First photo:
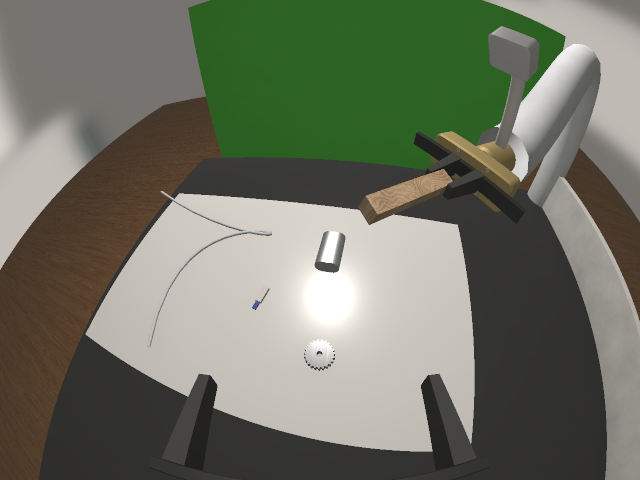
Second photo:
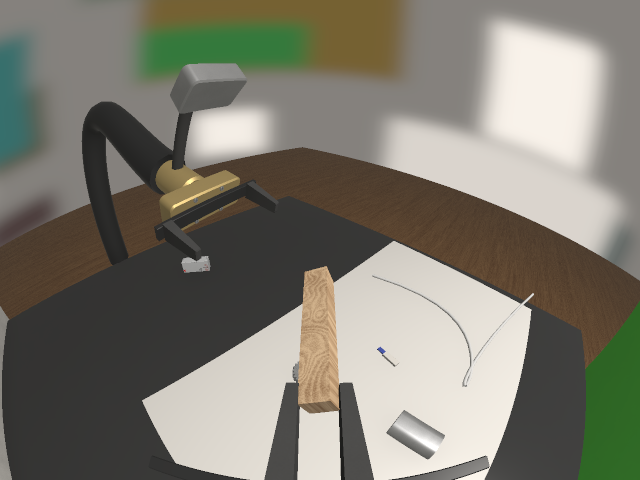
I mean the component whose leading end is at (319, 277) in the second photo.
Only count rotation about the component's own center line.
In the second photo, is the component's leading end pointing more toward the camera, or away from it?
away
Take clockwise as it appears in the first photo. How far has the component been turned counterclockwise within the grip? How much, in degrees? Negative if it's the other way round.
-20
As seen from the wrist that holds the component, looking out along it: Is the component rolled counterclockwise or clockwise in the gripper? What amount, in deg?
20 degrees counterclockwise
